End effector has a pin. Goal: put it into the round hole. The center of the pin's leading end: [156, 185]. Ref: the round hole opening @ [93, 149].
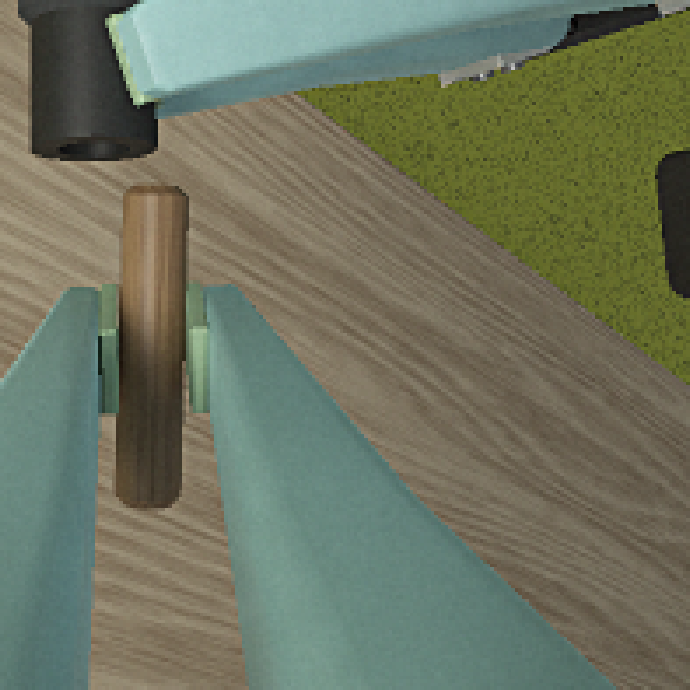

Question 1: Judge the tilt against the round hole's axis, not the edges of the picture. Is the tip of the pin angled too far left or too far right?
Too far right
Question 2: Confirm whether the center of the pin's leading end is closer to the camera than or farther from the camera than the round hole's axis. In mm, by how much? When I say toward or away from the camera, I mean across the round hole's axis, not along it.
Can't tell exactly from this view: probably between 1.0 mm farther and 11.0 mm farther. I'd look again from closer, or from another side.
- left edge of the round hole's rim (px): [57, 150]
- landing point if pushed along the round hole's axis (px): [155, 152]
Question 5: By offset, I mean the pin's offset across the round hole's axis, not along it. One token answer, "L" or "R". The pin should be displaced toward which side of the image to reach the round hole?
L
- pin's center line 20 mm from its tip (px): [152, 327]
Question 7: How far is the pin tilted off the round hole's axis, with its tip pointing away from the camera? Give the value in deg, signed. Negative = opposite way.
-7
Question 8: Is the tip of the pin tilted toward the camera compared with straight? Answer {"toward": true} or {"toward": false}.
{"toward": true}
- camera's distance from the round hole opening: 15.6 cm
